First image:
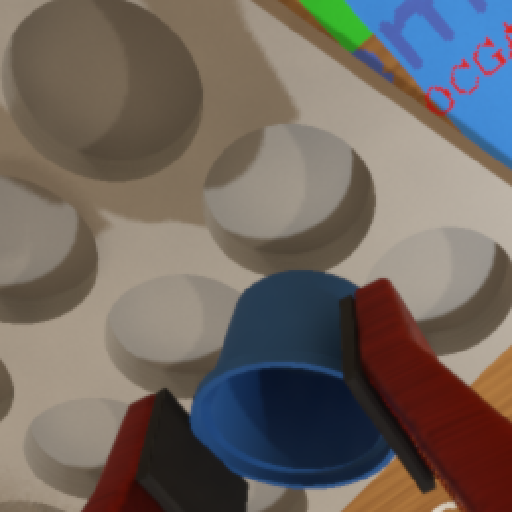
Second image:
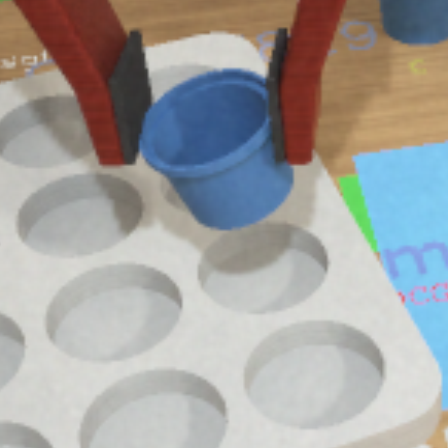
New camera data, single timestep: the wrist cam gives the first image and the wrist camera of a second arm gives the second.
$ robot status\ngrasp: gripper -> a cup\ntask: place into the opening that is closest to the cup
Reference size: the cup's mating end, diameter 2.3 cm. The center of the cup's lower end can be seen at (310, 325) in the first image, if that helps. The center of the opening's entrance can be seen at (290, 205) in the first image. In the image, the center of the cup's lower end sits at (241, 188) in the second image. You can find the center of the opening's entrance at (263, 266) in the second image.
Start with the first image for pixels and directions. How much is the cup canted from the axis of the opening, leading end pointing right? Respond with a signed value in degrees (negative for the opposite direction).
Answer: 11
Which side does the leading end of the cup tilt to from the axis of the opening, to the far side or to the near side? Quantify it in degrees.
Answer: Near side, 9 degrees
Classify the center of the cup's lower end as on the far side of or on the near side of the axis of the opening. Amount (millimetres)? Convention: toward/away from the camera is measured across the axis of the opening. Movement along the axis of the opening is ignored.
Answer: Far side, 5.1 mm
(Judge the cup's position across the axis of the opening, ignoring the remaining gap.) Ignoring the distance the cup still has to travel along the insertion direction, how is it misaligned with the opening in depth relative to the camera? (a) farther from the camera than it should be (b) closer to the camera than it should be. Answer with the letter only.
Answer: a
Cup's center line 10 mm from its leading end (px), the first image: (303, 375)
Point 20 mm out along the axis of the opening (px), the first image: (296, 270)
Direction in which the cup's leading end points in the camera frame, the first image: [0.06, -0.76, 0.65]
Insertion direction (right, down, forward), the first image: [-0.12, -0.64, 0.76]
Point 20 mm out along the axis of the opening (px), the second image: (254, 199)
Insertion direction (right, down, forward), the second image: [0.00, 0.71, 0.71]
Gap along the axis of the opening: 27.6 mm
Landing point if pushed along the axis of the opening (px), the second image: (255, 282)
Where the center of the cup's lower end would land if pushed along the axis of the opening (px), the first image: (299, 230)
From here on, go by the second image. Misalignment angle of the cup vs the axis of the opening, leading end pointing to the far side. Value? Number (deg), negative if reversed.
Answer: 1
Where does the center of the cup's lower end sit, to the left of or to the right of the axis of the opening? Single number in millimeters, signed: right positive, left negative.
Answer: -2.2
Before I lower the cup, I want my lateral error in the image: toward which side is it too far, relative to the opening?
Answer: The left.
